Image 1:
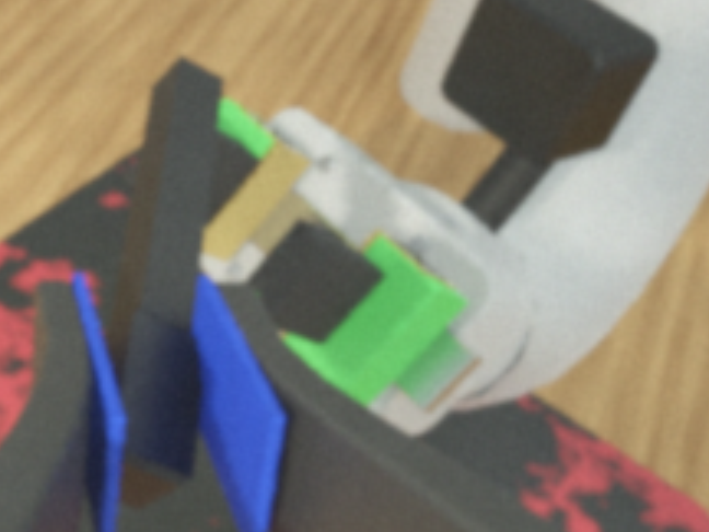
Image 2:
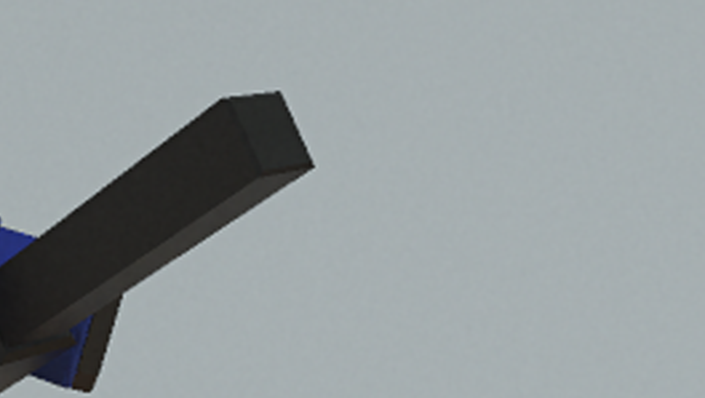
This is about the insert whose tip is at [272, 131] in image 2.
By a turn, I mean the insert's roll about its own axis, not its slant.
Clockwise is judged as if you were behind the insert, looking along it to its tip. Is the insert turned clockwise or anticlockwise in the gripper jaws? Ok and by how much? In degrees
clockwise, 24°
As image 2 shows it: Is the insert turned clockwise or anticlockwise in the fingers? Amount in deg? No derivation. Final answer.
anticlockwise, 24°
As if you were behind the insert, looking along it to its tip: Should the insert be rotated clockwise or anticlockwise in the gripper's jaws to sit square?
anticlockwise
